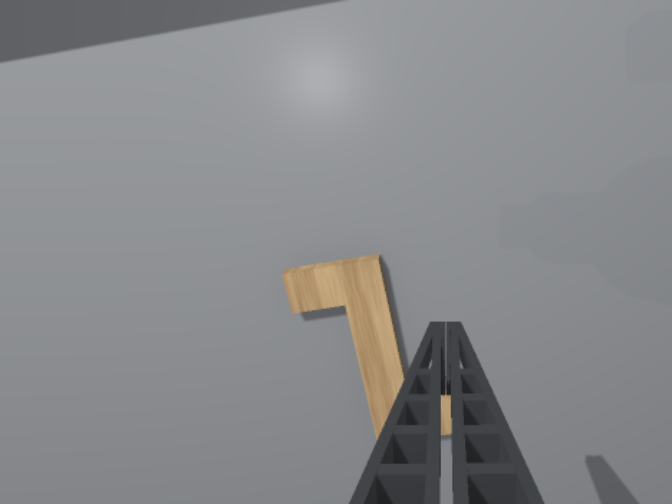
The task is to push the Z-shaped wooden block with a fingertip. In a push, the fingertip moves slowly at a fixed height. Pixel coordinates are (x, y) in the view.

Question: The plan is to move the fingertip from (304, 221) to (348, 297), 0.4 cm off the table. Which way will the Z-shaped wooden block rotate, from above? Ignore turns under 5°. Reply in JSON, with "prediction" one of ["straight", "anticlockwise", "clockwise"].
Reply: {"prediction": "straight"}
